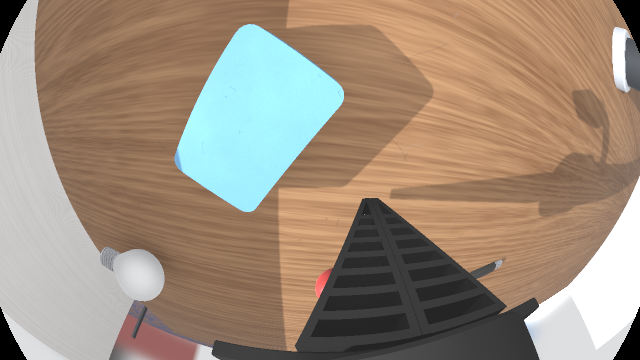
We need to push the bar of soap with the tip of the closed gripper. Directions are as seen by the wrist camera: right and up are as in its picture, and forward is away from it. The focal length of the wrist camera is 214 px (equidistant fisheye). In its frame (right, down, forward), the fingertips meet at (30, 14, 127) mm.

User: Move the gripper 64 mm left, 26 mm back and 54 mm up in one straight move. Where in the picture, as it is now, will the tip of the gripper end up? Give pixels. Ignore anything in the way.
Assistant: (252, 101)

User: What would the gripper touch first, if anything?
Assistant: The bar of soap
